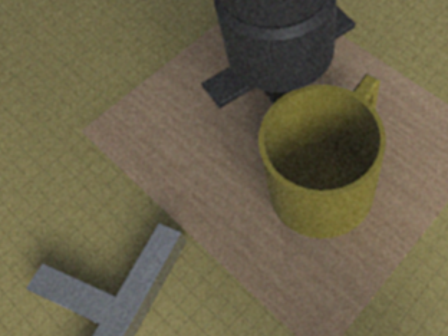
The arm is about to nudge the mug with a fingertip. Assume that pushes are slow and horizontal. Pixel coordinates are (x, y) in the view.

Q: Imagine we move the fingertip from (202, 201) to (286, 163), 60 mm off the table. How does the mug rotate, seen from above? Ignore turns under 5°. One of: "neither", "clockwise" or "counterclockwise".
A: neither
